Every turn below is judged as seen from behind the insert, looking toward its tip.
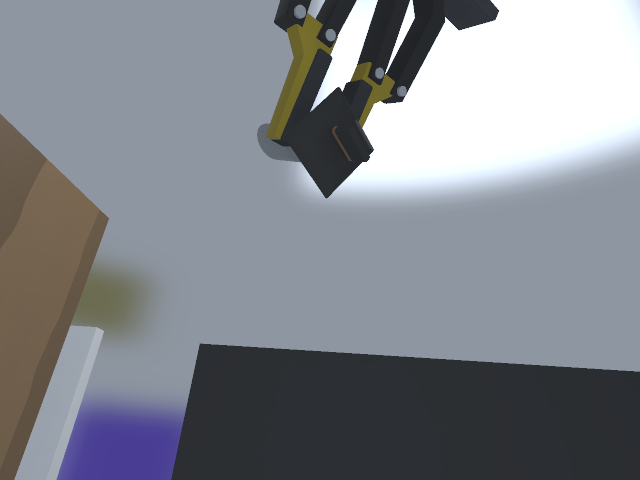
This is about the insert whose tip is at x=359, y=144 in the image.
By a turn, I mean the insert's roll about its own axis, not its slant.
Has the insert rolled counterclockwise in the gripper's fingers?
Yes

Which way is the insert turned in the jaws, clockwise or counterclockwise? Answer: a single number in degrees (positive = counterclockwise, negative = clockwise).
26
